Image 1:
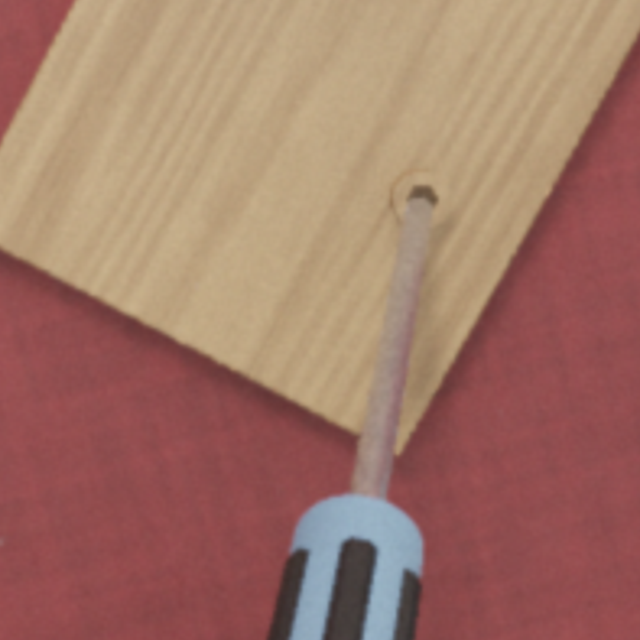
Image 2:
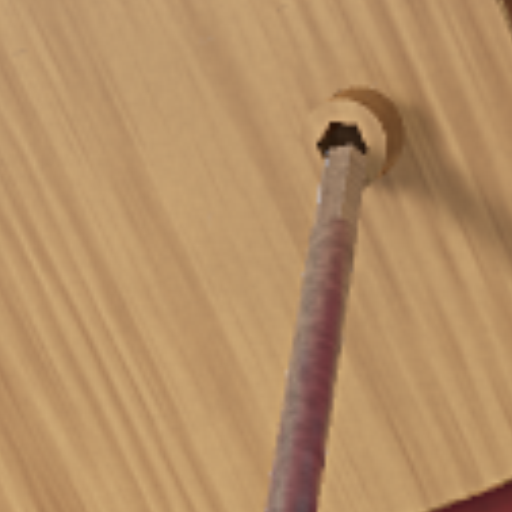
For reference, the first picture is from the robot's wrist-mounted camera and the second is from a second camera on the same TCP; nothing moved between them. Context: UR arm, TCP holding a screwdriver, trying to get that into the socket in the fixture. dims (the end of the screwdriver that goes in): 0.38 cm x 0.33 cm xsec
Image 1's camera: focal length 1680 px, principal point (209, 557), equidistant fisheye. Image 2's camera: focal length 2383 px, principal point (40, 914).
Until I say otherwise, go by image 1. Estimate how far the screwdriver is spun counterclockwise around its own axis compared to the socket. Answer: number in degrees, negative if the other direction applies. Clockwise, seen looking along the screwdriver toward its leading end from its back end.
+13
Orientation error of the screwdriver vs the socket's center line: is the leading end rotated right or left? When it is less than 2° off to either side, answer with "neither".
right
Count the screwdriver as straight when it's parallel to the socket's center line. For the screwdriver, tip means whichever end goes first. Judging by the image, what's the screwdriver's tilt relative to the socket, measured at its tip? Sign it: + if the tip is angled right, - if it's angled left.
11°
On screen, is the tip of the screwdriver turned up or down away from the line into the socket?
up
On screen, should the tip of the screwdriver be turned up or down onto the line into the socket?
down
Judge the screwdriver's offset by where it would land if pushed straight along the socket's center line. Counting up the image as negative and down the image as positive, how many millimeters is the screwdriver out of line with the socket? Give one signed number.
+1.0 mm
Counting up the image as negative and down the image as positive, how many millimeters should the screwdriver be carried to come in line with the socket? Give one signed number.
-1.0 mm
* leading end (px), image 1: (419, 208)
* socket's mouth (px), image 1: (422, 200)
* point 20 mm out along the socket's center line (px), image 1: (443, 215)
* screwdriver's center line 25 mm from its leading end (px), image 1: (401, 307)
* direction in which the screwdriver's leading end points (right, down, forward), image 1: [0.19, -0.64, 0.74]
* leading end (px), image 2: (345, 161)
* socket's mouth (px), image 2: (342, 147)
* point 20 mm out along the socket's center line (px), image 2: (257, 205)
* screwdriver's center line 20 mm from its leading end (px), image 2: (321, 315)
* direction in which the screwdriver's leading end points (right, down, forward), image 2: [0.17, -0.79, 0.59]
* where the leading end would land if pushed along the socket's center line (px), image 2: (348, 159)
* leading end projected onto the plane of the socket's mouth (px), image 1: (418, 207)
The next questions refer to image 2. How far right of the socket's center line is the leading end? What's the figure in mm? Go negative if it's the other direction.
+0.6
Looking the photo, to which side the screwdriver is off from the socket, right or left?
Right
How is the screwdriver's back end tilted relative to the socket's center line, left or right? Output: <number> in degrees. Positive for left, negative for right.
-14
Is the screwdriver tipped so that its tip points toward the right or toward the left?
Its tip points toward the left.
